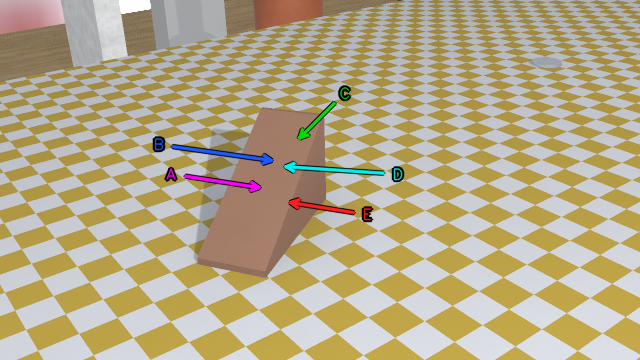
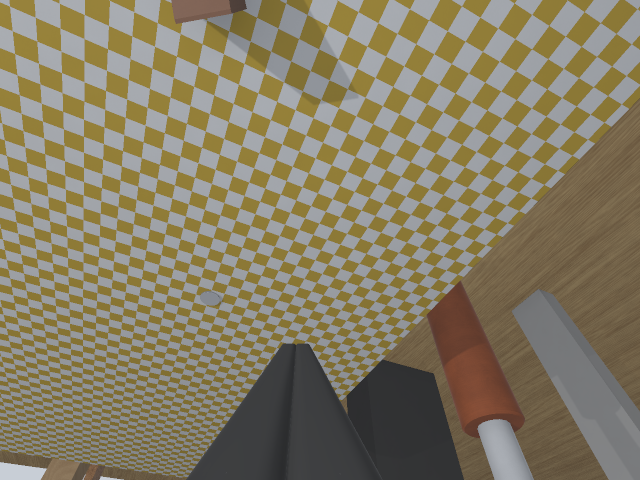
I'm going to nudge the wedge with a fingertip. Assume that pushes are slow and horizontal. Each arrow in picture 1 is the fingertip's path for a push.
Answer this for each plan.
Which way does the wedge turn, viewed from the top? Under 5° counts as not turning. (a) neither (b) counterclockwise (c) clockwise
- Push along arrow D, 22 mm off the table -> b
